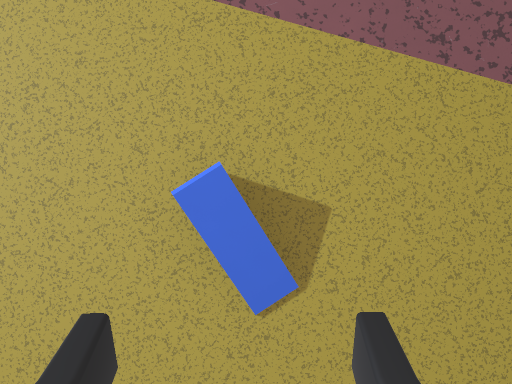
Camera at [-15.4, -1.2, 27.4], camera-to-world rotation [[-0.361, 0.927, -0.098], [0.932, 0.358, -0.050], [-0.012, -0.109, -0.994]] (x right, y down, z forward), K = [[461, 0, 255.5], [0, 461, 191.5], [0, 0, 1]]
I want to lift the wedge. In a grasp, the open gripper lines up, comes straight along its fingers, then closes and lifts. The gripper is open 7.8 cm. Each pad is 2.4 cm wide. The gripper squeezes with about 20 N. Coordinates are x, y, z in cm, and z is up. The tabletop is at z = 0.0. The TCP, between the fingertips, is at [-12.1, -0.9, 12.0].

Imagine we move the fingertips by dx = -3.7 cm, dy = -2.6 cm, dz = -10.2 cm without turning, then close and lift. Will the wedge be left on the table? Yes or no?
No

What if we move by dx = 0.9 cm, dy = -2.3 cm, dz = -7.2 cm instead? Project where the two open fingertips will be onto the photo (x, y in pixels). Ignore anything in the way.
[109, 311] and [272, 310]

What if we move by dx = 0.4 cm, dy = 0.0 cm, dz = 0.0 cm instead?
[108, 355] and [349, 354]

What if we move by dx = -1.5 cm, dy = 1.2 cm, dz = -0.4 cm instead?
[168, 311] and [401, 309]

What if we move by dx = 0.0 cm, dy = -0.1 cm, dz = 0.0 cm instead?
[112, 342] and [352, 341]

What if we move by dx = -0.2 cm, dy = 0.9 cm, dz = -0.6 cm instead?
[144, 344] and [375, 343]

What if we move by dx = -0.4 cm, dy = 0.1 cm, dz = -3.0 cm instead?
[145, 317] and [345, 316]
